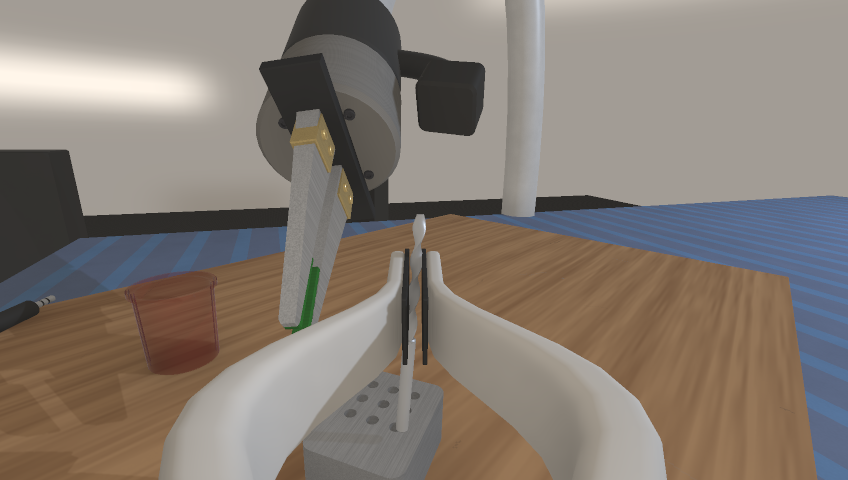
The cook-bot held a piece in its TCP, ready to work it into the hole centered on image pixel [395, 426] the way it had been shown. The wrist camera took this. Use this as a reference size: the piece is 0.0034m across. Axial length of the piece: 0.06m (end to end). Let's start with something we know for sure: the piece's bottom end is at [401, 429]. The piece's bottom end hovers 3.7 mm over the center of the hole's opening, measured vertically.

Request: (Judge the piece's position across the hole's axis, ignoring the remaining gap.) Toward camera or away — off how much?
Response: 5.0 mm toward the camera.
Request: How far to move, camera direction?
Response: 5.0 mm away from the camera.
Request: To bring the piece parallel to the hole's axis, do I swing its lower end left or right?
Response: Right
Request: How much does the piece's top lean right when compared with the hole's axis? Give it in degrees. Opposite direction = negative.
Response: 4
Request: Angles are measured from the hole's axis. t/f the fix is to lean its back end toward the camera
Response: true
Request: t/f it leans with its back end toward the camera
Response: false
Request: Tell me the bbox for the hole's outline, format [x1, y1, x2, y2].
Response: [389, 422, 402, 431]
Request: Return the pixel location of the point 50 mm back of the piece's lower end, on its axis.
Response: [417, 253]
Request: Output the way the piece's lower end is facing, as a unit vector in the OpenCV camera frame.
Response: [-0.08, 0.98, 0.18]
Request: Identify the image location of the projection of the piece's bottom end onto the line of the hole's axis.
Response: [395, 416]
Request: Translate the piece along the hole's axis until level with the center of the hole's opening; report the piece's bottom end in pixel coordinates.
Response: [401, 439]
